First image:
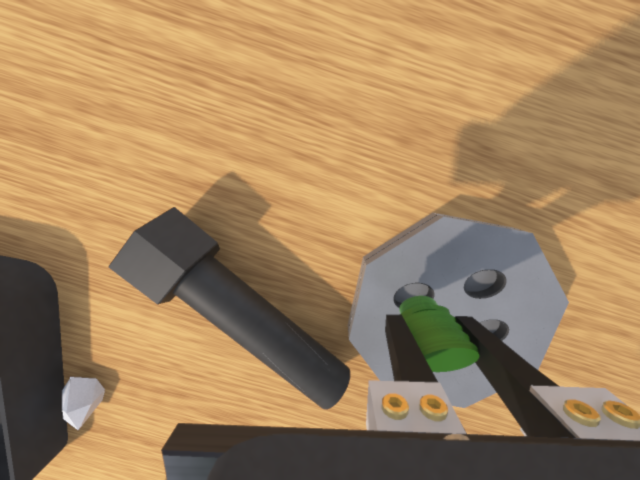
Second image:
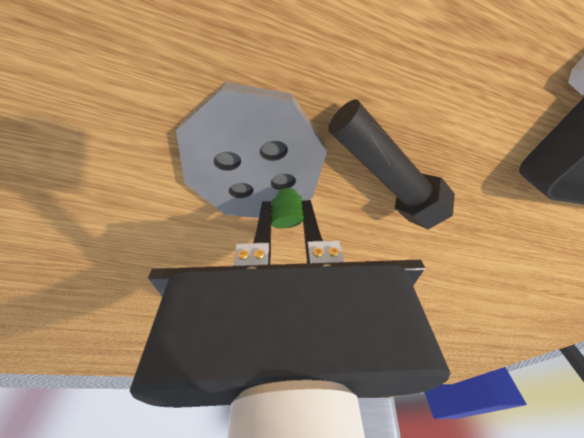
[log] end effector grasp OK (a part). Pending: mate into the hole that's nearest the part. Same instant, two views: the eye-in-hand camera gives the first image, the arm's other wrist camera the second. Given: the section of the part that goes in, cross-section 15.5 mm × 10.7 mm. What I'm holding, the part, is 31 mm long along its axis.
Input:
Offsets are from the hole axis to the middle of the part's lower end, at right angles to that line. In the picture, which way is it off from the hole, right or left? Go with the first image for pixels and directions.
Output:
left
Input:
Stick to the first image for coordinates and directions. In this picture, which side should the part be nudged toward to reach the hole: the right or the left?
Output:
It should be nudged toward the right.
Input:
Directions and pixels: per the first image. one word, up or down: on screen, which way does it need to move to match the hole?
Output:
down
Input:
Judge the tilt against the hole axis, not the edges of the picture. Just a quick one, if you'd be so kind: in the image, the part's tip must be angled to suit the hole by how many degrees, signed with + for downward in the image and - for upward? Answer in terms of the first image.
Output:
+6°
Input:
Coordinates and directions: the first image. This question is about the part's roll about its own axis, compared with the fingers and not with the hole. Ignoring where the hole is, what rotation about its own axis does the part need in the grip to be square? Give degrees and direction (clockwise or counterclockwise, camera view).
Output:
11° clockwise
